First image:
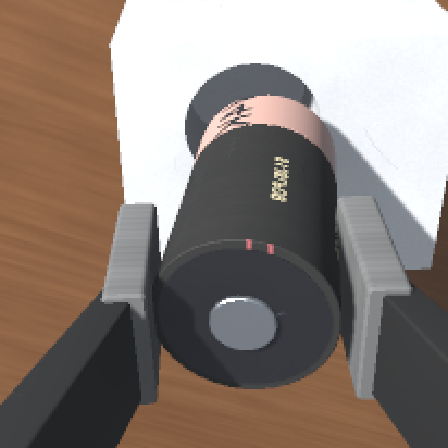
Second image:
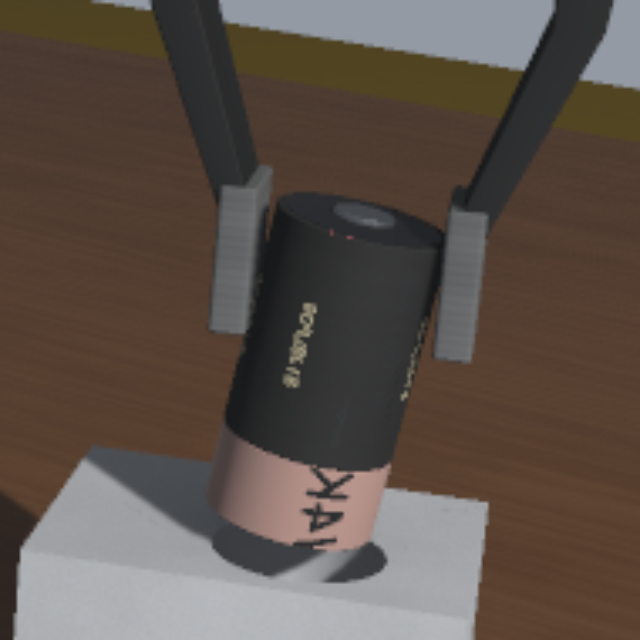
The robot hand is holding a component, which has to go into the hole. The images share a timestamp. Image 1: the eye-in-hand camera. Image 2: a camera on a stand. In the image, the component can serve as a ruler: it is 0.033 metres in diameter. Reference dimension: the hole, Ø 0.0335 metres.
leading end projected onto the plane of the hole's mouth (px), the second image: (285, 537)
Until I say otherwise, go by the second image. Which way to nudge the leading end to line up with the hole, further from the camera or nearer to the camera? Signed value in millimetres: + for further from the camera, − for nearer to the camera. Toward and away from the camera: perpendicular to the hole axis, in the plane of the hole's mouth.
-6.0
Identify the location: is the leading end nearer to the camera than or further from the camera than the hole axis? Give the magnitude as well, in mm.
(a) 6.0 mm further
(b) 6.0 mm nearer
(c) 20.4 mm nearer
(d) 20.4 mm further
a
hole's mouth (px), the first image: (252, 128)
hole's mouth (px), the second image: (298, 550)
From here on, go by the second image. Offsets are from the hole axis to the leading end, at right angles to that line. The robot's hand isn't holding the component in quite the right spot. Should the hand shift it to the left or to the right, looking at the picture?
It should shift it to the right.
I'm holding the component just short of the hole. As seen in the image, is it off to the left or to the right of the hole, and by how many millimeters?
To the left, 2.8 mm
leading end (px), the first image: (267, 157)
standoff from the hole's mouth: 4.7 mm
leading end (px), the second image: (287, 514)
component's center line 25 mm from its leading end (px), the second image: (318, 396)
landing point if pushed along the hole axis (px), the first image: (265, 148)
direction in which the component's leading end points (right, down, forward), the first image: [0.17, -0.50, 0.85]
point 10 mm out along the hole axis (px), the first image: (255, 146)
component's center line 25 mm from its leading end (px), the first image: (259, 210)
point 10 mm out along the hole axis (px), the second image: (303, 501)
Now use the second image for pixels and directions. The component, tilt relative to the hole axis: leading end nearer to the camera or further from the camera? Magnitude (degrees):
1° further
